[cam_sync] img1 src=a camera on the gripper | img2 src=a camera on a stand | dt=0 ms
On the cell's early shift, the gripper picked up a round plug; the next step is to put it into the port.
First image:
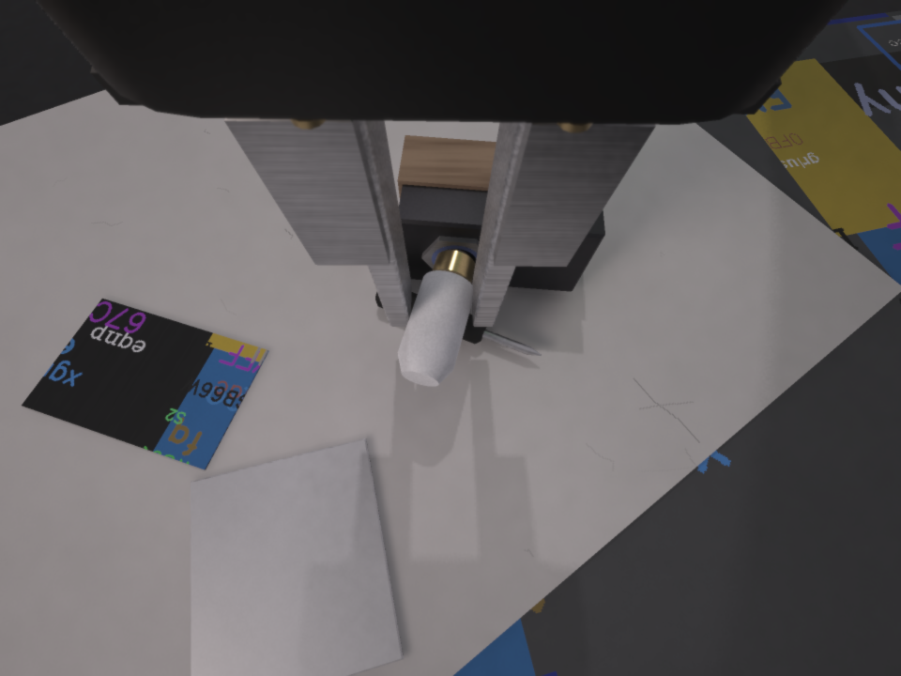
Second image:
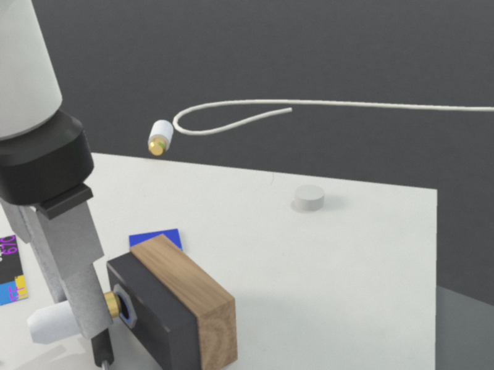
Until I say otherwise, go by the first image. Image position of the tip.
(457, 258)

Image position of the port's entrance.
(456, 260)

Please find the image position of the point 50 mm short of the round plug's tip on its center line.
(423, 369)

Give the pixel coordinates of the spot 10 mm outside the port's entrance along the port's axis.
(454, 281)

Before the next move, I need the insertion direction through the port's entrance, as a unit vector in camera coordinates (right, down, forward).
[0.07, -0.91, 0.40]

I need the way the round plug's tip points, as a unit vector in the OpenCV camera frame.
[0.26, -0.88, 0.39]

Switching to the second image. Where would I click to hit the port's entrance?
(122, 307)

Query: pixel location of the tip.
(118, 302)

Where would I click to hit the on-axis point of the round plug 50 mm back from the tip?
(36, 329)

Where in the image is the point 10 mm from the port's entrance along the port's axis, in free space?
(108, 313)

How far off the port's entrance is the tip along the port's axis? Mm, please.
2 mm

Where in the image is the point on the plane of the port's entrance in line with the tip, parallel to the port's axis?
(122, 300)

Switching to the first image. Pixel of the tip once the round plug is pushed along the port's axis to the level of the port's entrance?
(458, 253)

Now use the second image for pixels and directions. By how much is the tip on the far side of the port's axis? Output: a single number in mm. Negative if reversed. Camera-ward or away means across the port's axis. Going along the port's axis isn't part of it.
-4

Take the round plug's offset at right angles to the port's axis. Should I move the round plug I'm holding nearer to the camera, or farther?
I should move it farther.

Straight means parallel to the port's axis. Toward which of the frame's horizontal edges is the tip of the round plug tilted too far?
Toward the bottom edge

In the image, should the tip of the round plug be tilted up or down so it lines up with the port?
up

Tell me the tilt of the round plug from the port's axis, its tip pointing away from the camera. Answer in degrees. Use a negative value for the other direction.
-8

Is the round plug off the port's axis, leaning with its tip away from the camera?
no

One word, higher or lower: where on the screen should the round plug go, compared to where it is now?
lower

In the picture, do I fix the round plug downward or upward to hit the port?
Fix it downward in the picture.
